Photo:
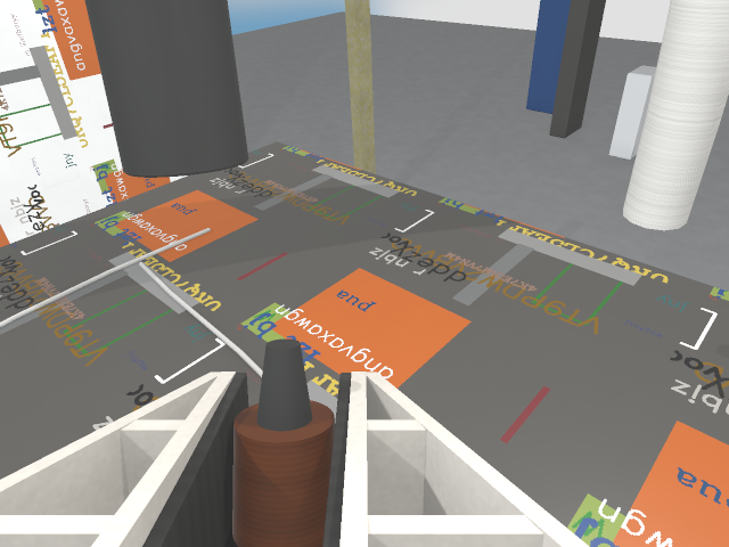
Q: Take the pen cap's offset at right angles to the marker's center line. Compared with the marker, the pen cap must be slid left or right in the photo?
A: Right

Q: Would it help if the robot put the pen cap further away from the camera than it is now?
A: No

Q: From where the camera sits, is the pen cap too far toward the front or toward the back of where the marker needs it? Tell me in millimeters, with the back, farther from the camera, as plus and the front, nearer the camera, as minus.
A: +15.8 mm

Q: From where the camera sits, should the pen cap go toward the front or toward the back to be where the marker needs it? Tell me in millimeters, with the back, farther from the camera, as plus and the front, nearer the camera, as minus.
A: -15.8 mm

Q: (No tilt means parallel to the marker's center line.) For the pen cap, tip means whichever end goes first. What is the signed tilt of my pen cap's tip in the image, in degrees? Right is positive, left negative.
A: 6°

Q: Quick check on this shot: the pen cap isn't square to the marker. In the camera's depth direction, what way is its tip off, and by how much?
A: Away from the camera, 11°

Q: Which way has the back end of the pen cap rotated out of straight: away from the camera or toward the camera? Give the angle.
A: Toward the camera, 11°

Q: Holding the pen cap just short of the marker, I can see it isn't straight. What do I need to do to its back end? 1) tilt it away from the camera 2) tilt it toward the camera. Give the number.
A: 1
